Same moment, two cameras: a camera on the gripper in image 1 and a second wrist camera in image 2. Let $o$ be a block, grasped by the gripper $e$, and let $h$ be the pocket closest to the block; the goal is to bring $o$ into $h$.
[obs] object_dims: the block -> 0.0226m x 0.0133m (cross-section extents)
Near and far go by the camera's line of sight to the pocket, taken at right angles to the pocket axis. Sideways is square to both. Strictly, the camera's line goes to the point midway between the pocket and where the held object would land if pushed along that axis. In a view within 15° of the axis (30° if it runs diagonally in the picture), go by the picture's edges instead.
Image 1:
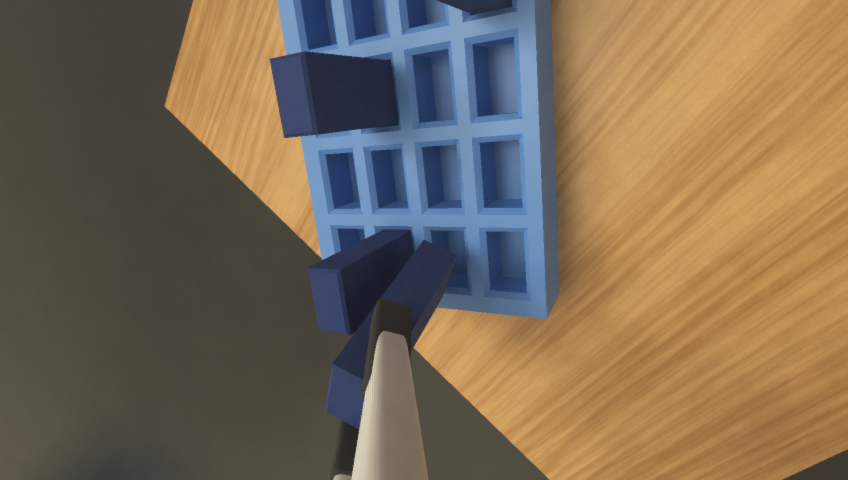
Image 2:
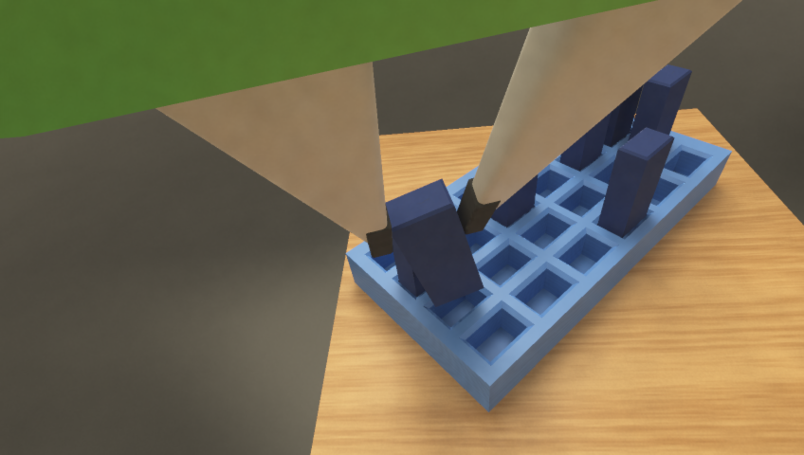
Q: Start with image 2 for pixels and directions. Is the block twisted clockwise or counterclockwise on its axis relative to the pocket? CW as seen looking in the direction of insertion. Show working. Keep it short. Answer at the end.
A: Across its tip, its midline runs from (433, 294) to (476, 277)
Matched to the pocket, that would run from (439, 302) to (470, 269)
So it's rolled about 27° clockwise
Final answer: clockwise
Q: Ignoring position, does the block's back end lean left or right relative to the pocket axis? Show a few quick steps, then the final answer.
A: Tip at (455, 286)
50 mm back along its center line: (425, 223)
If it were straight, that would be at (450, 200)
The difference has a component of 25.5 px left
At about 2.8 px/mm, that's 25.5 / 2.8 = 9.1 mm
Its back end leans asin(9.1 / 50) = 10° that way, so its tip points right
Final answer: left
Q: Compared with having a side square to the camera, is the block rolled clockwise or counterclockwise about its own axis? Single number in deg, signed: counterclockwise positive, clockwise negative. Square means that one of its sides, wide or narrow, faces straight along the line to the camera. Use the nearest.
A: -4
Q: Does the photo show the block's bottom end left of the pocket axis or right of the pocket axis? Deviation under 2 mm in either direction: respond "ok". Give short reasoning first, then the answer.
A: Tip at (455, 286), pocket at (458, 299)
Gap along the axis ≈ 8.7 mm
Pushed straight in, it lands at (455, 297)
Its miss has a component of 2.1 px left
Scale that way ≈ 2.21 px/mm
Offset = 2.1 / 2.21 = 1.0 mm
Final answer: ok
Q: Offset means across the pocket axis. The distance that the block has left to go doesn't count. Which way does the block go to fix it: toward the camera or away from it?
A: Toward the camera, 1.2 mm.
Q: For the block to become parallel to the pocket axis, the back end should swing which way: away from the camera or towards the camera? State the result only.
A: away
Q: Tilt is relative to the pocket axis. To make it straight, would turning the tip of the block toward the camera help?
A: Yes
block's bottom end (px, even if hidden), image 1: (434, 268)
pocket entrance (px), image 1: (447, 261)
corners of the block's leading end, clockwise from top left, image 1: (426, 241), (455, 254), (441, 293), (415, 280)
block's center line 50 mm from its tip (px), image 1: (369, 367)
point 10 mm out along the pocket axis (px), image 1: (436, 269)
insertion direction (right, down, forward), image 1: [0.45, -0.28, 0.85]
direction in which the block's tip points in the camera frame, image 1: [0.39, -0.52, 0.76]
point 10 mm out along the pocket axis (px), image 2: (457, 286)
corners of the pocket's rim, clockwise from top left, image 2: (428, 305), (464, 277), (487, 294), (450, 324)
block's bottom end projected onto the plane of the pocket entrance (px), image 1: (444, 260)
